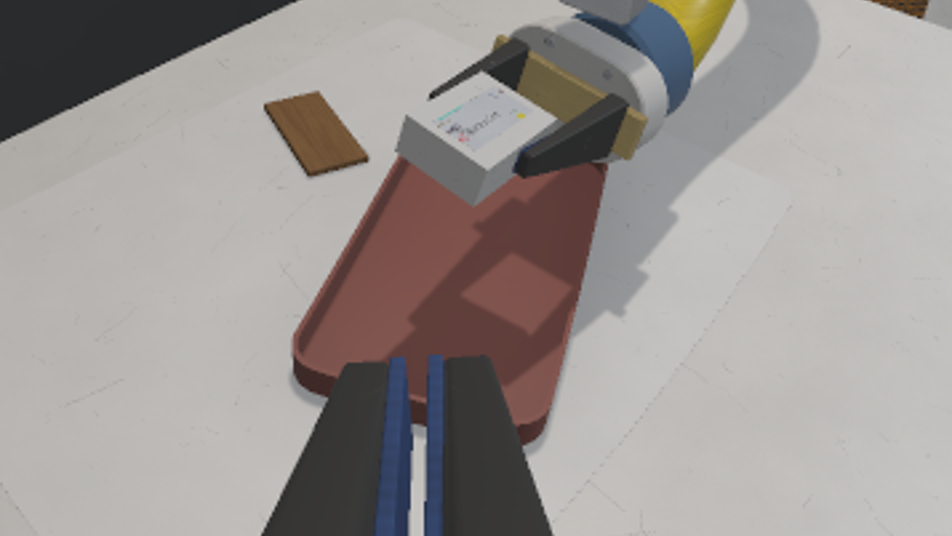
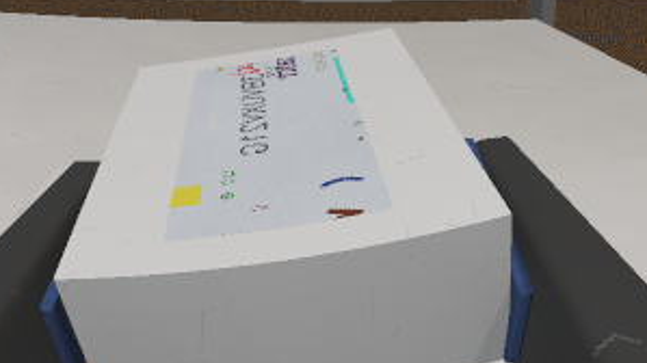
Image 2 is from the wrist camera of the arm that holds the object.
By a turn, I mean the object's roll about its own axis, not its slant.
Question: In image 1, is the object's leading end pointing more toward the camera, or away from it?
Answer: Toward

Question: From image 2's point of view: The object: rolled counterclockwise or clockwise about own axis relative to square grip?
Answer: Counterclockwise

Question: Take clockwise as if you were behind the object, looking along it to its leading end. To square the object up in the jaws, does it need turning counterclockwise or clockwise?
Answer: Clockwise
